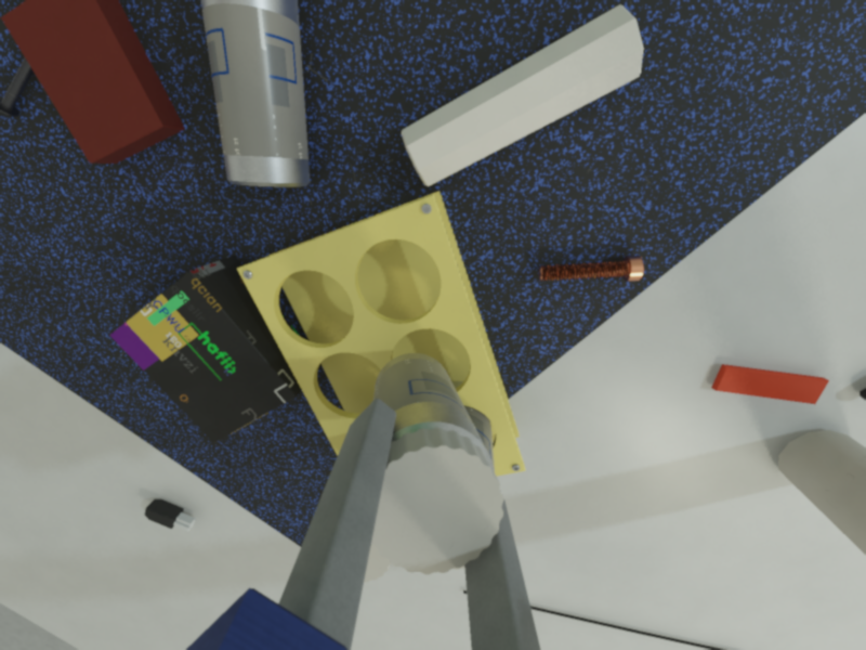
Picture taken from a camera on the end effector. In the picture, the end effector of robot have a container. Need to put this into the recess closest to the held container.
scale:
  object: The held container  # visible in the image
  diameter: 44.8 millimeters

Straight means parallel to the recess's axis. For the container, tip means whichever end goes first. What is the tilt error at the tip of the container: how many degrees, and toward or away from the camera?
15° away from the camera
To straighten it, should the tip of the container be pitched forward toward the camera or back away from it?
The tip should be pitched forward toward the camera.
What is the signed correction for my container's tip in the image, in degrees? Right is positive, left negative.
9°
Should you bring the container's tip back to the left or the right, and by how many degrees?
The right, 9°
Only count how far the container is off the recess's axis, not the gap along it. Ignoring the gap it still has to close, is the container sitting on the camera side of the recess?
No
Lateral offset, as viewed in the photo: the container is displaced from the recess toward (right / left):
Left
